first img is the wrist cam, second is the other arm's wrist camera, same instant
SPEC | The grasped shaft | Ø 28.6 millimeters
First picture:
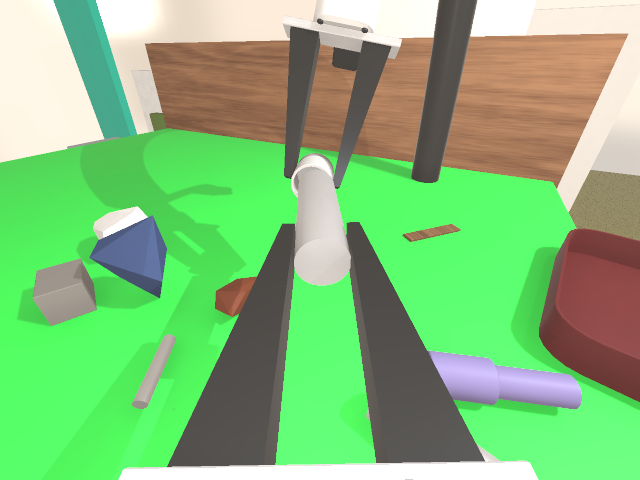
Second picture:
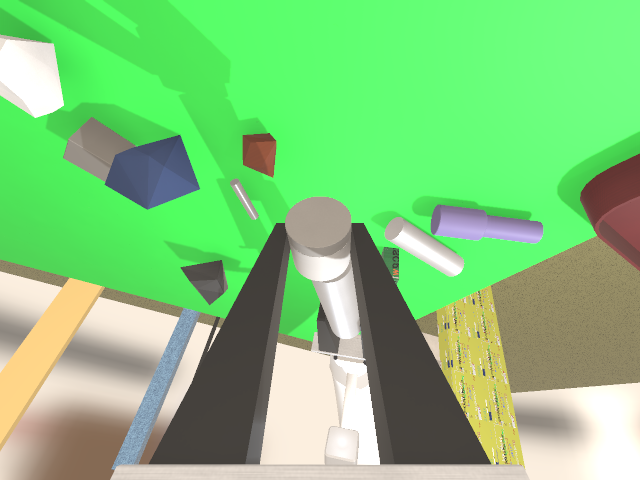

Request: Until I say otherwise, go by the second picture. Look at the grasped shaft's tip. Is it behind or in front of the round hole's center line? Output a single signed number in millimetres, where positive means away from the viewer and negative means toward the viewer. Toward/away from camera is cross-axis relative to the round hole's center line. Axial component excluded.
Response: -1.1

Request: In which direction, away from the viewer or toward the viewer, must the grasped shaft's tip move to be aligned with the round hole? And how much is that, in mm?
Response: away, 1.1 mm

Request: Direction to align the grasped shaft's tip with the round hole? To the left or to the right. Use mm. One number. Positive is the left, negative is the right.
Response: 4.3

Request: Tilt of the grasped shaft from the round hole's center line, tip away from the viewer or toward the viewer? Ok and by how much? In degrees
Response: away, 1 deg

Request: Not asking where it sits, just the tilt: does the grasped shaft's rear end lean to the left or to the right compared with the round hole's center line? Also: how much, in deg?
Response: right, 7 deg

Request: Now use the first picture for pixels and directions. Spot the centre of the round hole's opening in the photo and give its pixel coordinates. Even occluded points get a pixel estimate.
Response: (311, 184)

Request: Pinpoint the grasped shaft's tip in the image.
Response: (316, 187)

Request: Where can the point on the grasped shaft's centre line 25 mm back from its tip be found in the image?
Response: (317, 199)

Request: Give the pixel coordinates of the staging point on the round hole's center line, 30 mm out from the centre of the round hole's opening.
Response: (307, 199)

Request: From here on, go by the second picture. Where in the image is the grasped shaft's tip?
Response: (329, 262)

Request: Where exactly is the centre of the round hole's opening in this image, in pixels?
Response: (321, 256)

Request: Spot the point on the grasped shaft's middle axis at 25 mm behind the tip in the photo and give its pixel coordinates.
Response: (334, 281)

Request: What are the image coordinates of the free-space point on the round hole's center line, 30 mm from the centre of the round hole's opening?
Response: (323, 280)

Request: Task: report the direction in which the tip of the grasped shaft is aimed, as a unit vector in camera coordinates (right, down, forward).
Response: [-0.17, -0.59, -0.79]

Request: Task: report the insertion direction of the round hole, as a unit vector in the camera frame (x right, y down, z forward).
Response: [-0.06, -0.59, -0.81]

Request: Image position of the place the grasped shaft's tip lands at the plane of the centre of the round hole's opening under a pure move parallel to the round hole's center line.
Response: (328, 257)

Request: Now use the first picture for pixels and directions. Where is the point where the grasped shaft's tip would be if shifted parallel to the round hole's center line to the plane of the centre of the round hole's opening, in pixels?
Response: (316, 184)

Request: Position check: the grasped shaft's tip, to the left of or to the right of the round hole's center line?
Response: right

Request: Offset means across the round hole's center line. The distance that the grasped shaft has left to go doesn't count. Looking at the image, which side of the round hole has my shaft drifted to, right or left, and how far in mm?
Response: Right, 4.2 mm
